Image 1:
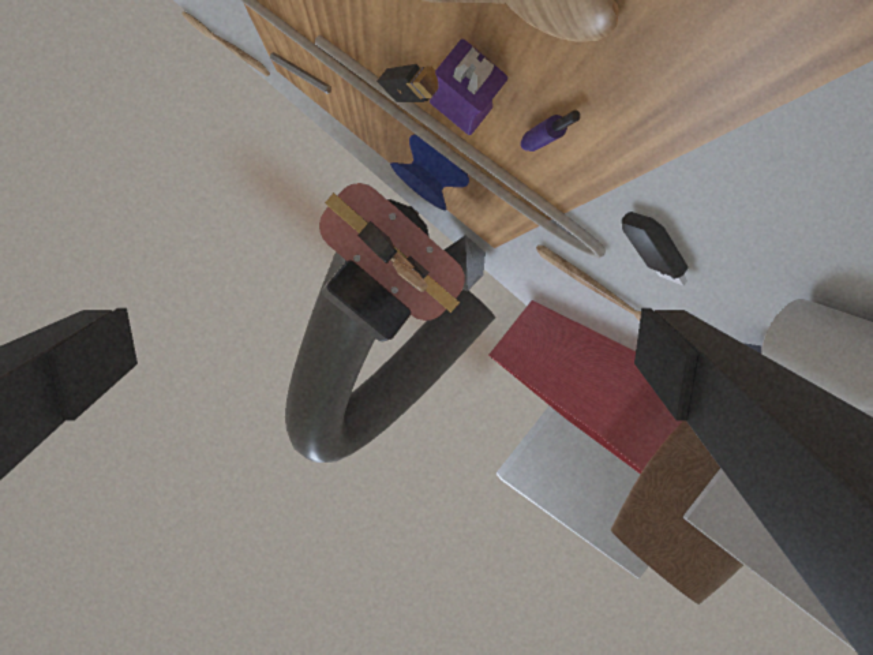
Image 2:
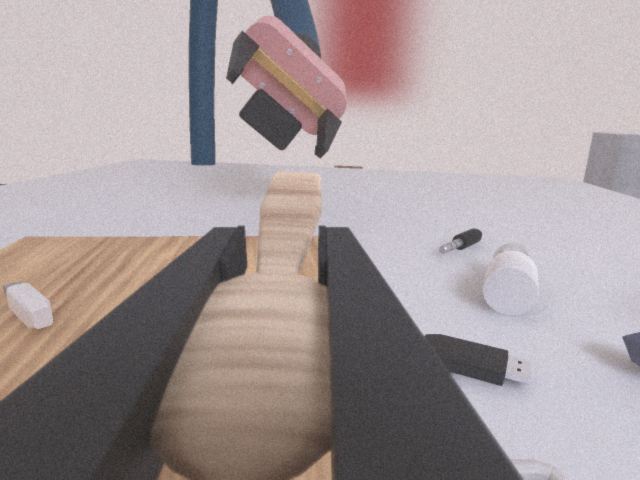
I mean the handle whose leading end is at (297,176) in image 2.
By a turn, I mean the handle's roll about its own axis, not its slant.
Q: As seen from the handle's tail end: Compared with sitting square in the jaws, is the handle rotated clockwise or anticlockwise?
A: Clockwise
